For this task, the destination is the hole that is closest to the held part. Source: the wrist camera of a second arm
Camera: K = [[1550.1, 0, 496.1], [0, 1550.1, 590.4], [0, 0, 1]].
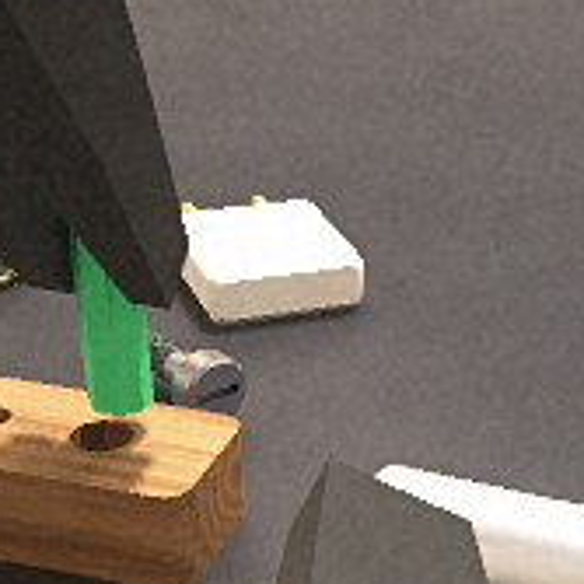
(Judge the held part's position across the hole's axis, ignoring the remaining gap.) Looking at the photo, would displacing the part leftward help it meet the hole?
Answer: Yes
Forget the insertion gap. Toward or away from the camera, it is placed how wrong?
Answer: Too far away from the camera
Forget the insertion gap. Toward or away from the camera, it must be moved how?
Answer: Toward the camera
